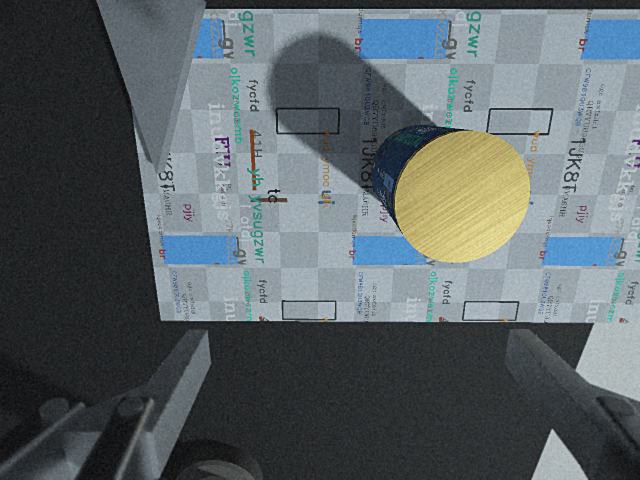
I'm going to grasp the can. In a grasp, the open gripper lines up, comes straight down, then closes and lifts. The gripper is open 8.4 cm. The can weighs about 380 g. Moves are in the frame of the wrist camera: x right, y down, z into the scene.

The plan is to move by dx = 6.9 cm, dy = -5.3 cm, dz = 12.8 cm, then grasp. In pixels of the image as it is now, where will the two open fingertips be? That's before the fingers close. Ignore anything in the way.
[381, 202] and [518, 202]

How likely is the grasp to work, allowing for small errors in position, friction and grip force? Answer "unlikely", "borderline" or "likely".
likely

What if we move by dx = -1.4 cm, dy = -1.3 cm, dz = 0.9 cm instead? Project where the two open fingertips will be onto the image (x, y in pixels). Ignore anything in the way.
[172, 297] and [446, 296]

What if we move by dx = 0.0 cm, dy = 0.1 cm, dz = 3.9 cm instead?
[237, 320] and [458, 320]

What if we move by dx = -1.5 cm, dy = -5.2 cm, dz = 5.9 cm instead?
[214, 189] and [407, 189]

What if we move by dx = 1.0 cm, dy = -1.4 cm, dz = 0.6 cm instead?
[249, 295] and [531, 294]

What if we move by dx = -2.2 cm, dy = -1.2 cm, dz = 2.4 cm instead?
[164, 293] and [408, 293]

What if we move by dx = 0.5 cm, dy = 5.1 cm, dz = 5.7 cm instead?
[257, 428] and [454, 428]
